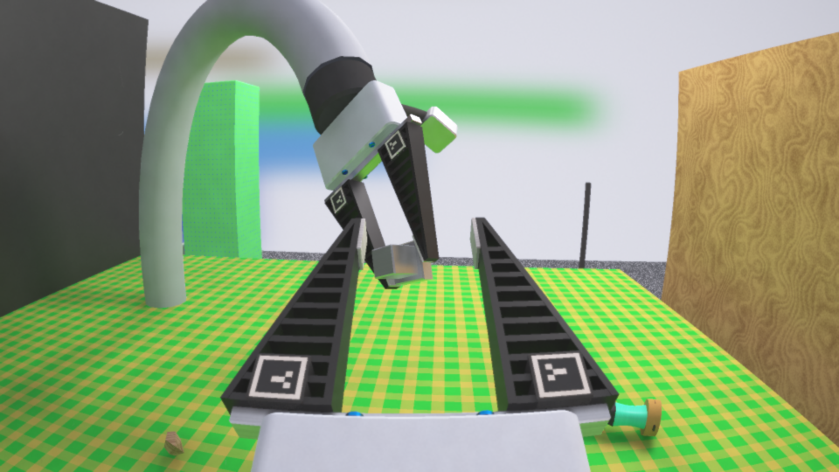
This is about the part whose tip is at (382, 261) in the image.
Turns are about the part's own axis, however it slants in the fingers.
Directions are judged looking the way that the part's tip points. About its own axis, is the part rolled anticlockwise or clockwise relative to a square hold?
Anticlockwise

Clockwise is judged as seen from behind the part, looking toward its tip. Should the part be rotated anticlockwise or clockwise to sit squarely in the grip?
Clockwise

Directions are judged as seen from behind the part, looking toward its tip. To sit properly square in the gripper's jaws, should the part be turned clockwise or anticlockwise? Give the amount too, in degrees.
19° clockwise
